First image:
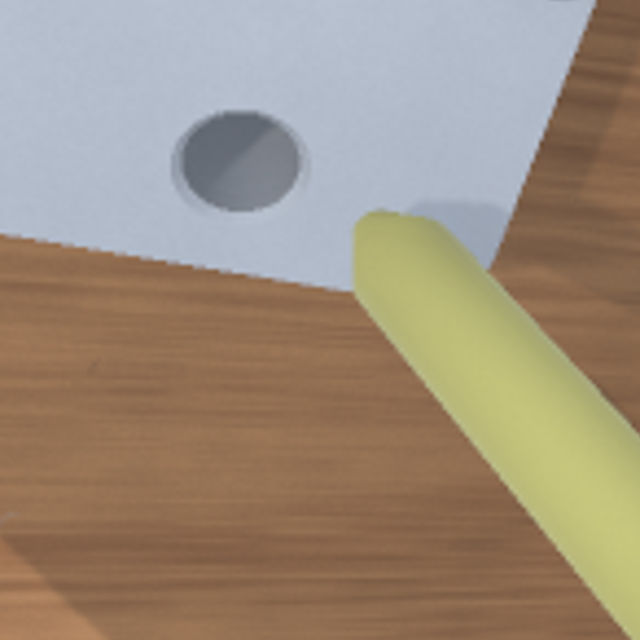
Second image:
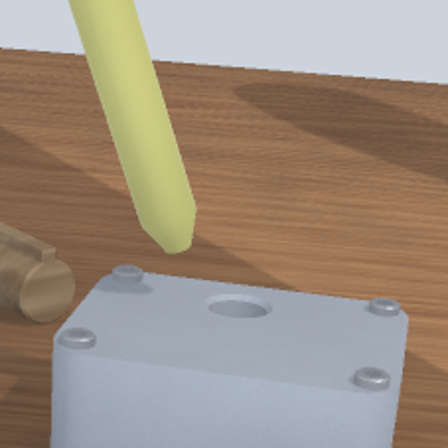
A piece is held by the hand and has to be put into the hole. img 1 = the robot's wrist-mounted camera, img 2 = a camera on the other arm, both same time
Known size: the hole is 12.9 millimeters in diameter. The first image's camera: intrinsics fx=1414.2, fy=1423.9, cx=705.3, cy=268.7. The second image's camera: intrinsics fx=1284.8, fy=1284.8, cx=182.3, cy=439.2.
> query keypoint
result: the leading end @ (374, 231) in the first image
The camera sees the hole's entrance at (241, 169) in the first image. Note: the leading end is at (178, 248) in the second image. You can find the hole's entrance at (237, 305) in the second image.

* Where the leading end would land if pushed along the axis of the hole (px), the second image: (175, 301)

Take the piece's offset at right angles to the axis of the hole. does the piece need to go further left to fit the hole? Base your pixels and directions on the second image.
no

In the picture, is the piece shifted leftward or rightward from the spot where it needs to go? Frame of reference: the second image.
It's shifted leftward.
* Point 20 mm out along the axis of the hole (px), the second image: (245, 215)
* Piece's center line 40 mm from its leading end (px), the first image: (569, 456)
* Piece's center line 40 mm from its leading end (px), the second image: (120, 62)
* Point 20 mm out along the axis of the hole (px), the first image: (247, 271)
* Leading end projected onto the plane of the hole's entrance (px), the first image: (364, 174)
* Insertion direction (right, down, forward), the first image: [-0.28, -0.57, 0.77]

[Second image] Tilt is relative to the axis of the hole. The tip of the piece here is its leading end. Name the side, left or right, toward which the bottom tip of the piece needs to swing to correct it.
left

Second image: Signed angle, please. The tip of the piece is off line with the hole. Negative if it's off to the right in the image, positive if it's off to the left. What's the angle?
-20°

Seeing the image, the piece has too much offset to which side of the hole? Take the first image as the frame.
The right

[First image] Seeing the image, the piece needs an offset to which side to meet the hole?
The left
